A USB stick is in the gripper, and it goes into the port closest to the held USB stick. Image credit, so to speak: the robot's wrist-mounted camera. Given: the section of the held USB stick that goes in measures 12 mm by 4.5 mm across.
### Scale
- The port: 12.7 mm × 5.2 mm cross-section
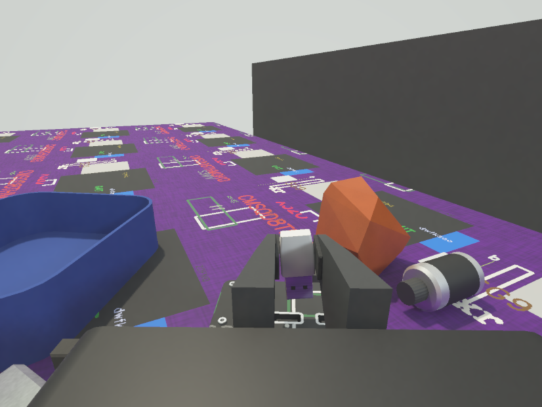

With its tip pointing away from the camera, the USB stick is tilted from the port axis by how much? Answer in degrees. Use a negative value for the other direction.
-5.5
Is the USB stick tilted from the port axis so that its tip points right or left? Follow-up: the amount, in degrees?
Right, 5.3 degrees
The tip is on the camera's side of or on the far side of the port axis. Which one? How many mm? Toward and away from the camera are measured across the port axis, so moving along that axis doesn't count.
Far side, 1.9 mm
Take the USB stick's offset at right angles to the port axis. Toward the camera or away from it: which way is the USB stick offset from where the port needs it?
Away
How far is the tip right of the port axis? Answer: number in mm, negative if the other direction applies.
5.4
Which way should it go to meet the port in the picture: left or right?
Left
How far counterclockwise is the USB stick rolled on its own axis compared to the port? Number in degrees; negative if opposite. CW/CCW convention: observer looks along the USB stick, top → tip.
1.9
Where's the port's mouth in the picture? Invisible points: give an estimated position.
x=287, y=317
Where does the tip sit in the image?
x=299, y=296
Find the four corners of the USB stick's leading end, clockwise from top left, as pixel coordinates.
x=286, y=294, x=312, y=293, x=313, y=298, x=286, y=300
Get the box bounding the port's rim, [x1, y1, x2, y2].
[272, 313, 301, 322]
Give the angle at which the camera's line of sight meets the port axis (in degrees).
49.7 degrees
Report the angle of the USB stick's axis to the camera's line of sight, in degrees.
58.8 degrees
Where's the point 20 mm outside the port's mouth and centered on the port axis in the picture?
x=287, y=280
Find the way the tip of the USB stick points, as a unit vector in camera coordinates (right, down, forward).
[0.08, 0.97, 0.25]
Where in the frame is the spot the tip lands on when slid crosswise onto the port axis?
x=287, y=298
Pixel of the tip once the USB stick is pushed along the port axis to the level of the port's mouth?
x=298, y=315
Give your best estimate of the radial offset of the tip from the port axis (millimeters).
5.7 mm
